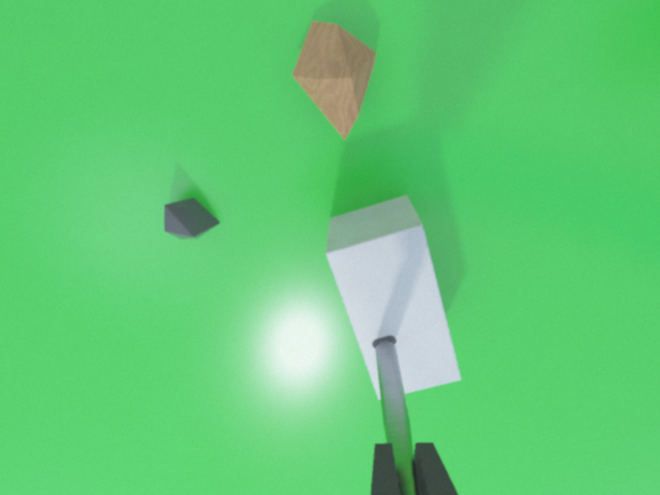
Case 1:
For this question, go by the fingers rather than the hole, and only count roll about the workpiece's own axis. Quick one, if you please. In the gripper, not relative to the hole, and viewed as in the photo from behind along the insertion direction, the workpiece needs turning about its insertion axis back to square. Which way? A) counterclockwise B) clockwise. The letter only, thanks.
B
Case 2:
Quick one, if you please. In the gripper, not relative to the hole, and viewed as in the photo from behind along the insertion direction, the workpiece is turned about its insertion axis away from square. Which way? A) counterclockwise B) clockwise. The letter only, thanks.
A
